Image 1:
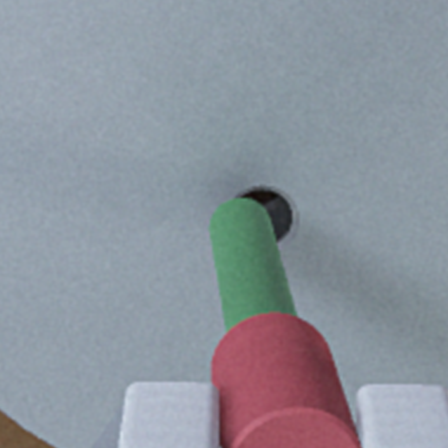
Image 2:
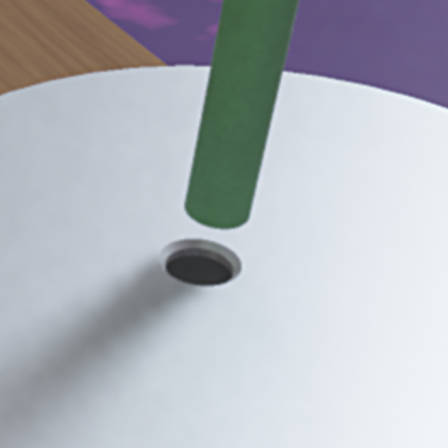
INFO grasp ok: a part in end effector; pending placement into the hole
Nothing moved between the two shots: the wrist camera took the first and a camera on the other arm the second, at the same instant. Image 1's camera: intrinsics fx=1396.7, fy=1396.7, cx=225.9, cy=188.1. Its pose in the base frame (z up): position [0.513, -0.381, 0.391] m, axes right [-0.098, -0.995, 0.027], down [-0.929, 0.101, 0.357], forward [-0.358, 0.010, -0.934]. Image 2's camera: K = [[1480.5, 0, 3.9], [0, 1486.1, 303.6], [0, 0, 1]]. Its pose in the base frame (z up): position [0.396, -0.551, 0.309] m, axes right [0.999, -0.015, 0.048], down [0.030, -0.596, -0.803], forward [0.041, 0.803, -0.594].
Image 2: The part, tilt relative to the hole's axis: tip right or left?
Left
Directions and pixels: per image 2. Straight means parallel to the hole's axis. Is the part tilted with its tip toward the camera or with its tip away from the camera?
It's tilted 2° with its tip away from the camera.
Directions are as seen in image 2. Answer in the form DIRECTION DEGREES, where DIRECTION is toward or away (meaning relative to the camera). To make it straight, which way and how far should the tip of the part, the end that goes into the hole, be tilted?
toward 2
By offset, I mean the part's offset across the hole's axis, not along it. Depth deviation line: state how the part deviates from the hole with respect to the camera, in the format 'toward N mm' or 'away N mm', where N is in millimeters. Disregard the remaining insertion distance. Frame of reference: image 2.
away 4 mm
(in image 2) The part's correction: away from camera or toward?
Toward the camera.
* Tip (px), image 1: [240, 227]
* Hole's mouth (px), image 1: [262, 220]
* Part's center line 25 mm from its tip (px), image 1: [255, 293]
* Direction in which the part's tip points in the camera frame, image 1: [-0.07, -0.32, 0.94]
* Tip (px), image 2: [217, 209]
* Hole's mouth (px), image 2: [200, 261]
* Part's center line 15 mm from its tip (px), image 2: [236, 116]
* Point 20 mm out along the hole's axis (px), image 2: [219, 135]
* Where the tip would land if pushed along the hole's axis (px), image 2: [211, 248]
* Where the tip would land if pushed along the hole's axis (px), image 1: [238, 211]
